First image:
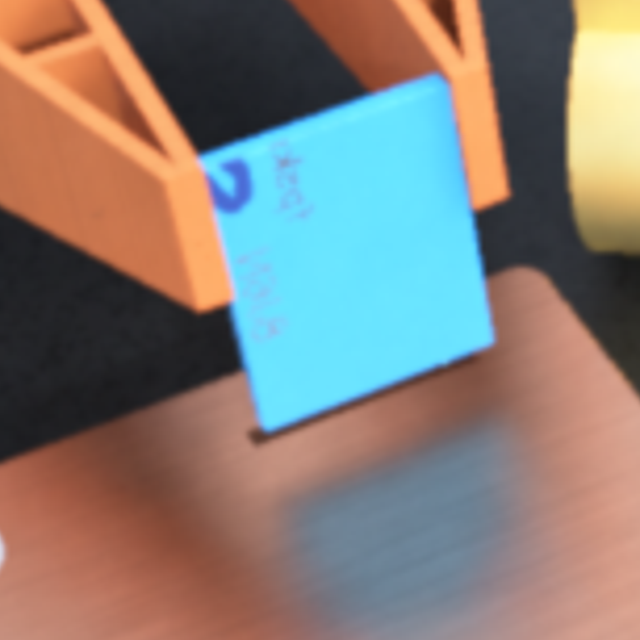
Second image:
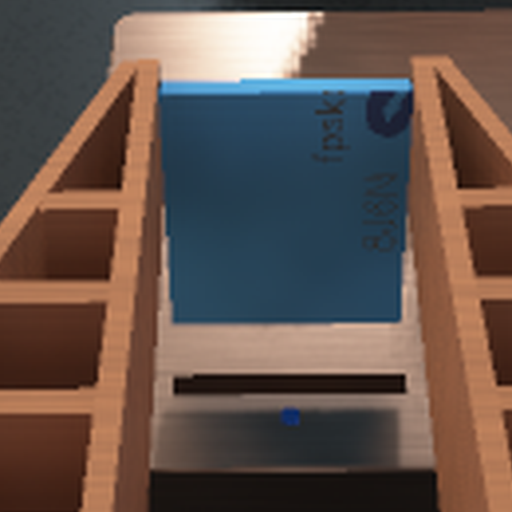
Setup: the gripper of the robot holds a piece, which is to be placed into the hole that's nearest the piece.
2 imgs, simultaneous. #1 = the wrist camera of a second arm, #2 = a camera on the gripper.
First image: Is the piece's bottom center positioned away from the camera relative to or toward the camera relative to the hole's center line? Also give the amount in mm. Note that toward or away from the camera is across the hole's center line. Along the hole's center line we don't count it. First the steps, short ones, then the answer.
The first image: bottom at x=377, y=381, hole at x=364, y=394
The second image: bottom at x=285, y=317, hole at x=289, y=384
Let g be the gap along the axis, d the offset away from the first image's camera, and s the offset to the right in the first image
s ≈ 1.4 mm
In the first image it looks 1.0 mm out along the axis: 0.75 g + 0.66 d = 1.0
In the second image it looks 6.6 mm out along the axis: 0.62 g - 0.76 d + 0.19 s = 6.6
Solving: g = 5.0 mm, d = -4.2 mm
=> toward, 4.2 mm

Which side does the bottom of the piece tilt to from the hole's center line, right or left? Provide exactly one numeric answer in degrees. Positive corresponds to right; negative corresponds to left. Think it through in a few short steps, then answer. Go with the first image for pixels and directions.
Bottom at x=377, y=381
30 mm back along its center line: x=325, y=138
If it were straight, that would be at x=325, y=138
The difference has a component of 0.0 px left
At about 11.18 px/mm, that's 0.0 / 11.18 = 0.0 mm
Its tail end leans asin(0.0 / 30) = 0° that way
=> 0

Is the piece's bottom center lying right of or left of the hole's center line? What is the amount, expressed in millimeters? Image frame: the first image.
right, 1.4 mm
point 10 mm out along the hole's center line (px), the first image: x=348, y=319
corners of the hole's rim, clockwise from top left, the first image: x=245, y=432, x=471, y=344, x=481, y=358, x=254, y=447
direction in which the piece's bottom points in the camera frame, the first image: [0.02, 0.70, 0.72]
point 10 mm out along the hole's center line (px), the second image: x=289, y=318
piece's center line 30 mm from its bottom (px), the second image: x=285, y=101
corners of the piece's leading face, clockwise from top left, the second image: x=172, y=310, x=398, y=308, x=400, y=324, x=171, y=326
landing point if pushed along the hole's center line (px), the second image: x=285, y=349
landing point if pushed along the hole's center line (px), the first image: x=385, y=419
